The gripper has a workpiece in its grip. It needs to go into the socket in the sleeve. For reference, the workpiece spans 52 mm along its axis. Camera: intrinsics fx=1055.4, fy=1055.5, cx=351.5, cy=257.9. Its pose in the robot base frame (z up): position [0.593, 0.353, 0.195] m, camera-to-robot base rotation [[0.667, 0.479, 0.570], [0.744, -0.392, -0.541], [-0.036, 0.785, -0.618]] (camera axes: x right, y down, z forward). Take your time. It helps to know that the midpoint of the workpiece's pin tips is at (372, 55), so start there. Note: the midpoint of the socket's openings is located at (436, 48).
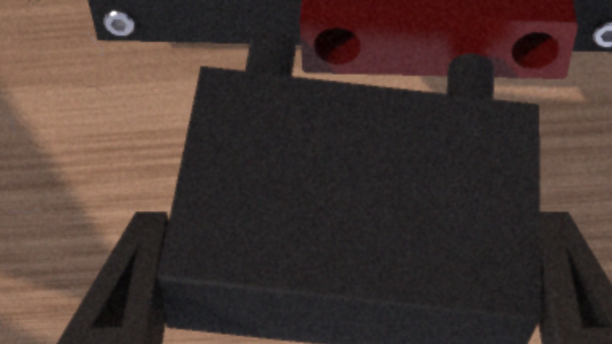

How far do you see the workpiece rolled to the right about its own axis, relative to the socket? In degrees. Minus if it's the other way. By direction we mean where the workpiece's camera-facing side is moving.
5
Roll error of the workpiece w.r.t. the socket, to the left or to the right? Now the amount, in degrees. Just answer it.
5° right
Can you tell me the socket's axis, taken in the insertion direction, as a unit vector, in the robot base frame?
[0.00, 0.00, -1.00]
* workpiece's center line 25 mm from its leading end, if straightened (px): (368, 161)
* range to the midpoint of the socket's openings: 18.7 cm
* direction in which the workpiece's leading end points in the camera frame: [0.08, -0.86, 0.51]
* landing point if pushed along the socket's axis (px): (372, 47)
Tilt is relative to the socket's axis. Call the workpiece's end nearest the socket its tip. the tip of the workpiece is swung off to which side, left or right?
right
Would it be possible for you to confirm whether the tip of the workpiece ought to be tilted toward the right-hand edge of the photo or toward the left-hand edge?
It ought to be tilted toward the left-hand edge.
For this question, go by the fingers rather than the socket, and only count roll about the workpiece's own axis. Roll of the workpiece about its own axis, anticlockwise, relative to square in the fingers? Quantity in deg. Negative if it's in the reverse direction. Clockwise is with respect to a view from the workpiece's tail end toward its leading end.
-4
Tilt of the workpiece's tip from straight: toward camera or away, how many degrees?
Toward, 7°
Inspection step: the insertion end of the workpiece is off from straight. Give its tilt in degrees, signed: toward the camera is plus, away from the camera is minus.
7°
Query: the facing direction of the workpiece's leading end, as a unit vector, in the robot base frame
[-0.06, 0.12, -0.99]
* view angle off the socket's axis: 41°
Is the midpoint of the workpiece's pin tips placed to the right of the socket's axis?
no
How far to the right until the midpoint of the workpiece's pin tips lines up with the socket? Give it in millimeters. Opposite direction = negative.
11
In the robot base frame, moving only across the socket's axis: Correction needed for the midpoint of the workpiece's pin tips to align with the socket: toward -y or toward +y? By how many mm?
8 mm +y
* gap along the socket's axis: 2 mm
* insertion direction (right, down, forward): [0.04, -0.79, 0.62]
